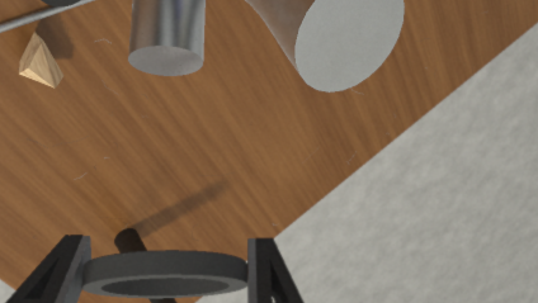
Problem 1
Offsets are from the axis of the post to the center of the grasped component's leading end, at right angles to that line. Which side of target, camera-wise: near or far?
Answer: Near.

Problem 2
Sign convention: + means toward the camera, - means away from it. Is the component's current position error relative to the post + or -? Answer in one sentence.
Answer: The error is +.

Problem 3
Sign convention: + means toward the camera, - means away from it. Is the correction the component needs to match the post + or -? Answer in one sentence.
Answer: The correction is -.

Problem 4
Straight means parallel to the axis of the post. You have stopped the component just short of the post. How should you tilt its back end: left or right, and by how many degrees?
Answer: Left, 2°

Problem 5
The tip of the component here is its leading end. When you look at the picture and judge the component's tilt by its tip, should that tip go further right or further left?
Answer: The tip should go further right.

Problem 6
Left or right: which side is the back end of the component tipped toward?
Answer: Right

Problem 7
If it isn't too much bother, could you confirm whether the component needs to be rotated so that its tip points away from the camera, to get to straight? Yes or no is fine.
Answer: No

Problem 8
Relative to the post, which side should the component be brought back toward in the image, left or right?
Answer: Left

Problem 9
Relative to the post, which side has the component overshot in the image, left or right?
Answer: Right
